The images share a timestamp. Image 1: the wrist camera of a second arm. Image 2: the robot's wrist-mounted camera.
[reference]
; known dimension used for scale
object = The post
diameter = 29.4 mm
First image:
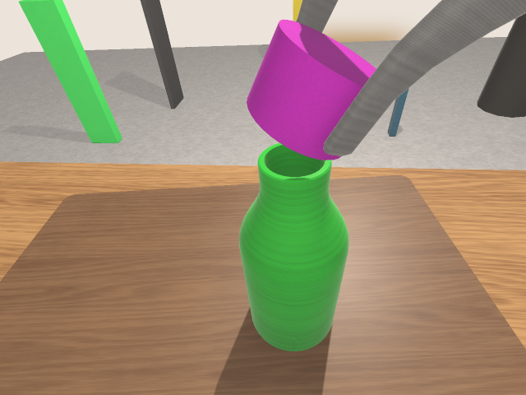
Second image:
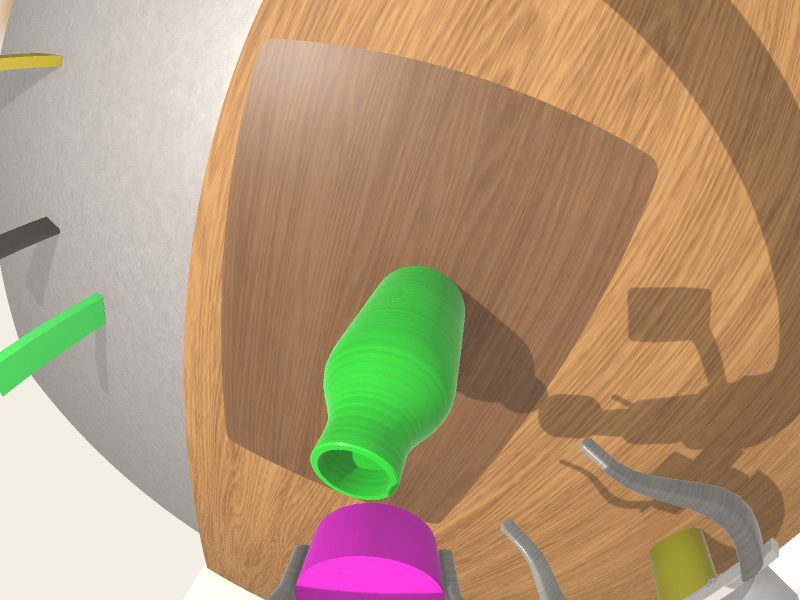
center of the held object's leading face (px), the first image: (297, 123)
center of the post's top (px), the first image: (294, 158)
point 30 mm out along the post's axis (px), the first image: (295, 81)
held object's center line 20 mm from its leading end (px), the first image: (334, 60)
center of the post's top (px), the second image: (352, 475)
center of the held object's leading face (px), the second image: (374, 549)
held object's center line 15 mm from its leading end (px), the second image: (370, 586)
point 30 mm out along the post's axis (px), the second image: (319, 556)
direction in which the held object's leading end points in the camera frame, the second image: [0.00, 0.00, 1.00]
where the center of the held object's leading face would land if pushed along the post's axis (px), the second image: (392, 490)
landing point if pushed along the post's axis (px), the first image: (296, 179)
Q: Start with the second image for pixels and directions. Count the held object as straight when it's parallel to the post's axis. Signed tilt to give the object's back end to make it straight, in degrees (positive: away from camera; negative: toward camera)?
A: +27°
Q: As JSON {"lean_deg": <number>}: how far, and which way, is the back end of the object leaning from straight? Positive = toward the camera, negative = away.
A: {"lean_deg": 27}
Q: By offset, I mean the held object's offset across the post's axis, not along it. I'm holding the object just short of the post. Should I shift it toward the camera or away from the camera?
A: I should shift it toward the camera.
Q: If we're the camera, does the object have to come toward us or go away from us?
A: toward us
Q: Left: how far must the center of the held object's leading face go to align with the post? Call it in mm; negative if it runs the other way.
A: +13.5
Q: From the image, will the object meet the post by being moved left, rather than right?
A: Yes
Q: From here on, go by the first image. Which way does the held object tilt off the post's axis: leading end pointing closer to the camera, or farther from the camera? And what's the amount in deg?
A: farther, 1 degree
